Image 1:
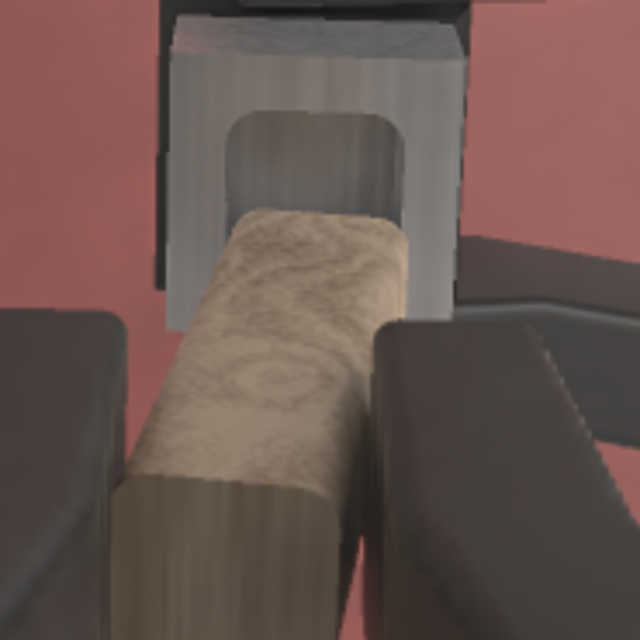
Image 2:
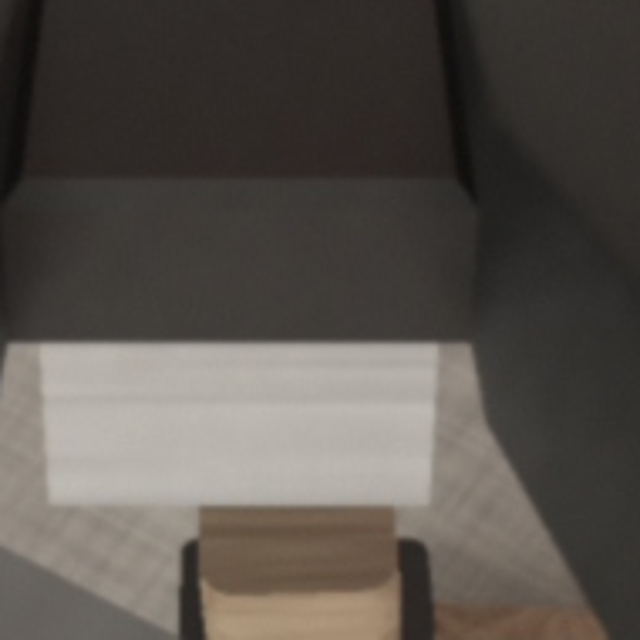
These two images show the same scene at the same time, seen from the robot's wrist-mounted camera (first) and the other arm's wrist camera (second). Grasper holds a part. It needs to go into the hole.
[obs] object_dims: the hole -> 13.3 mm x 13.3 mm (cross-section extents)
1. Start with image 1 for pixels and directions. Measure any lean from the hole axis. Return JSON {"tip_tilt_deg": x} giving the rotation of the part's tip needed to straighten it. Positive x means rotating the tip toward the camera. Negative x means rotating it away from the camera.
{"tip_tilt_deg": -2}

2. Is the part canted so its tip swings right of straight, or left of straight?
Right

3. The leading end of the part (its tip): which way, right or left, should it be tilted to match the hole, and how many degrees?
Left, 8°

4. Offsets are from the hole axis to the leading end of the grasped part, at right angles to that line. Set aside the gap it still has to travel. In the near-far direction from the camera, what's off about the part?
It's too far from the camera.

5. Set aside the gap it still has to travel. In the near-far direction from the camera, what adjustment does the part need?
Move it nearer the camera.
